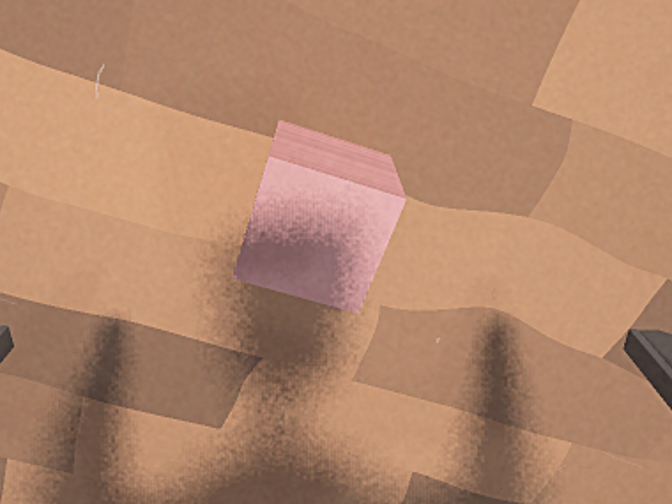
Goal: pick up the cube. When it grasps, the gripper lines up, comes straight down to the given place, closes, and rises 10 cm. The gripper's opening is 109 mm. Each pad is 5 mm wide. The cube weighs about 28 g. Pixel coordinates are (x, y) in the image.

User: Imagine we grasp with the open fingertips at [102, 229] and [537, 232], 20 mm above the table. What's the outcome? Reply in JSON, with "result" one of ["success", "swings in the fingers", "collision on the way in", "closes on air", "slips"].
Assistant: {"result": "success"}
